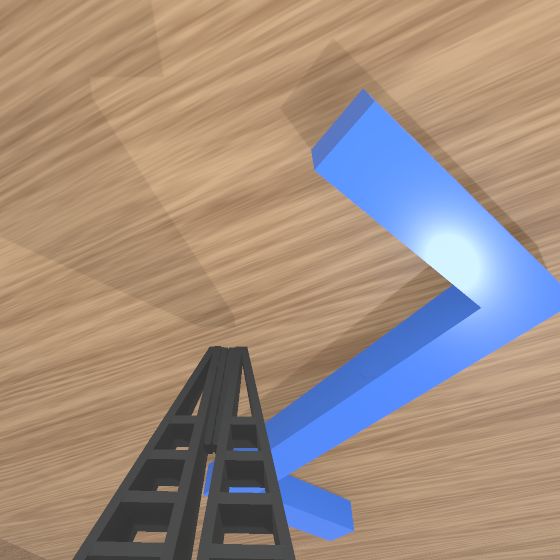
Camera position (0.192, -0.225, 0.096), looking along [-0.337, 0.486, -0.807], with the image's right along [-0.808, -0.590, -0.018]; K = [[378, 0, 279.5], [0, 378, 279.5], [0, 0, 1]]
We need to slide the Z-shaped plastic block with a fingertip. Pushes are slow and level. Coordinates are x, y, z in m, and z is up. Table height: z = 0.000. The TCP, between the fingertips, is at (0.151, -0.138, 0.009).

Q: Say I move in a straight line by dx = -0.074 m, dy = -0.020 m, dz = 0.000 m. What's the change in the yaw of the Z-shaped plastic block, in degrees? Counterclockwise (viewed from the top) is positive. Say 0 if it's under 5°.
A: -20
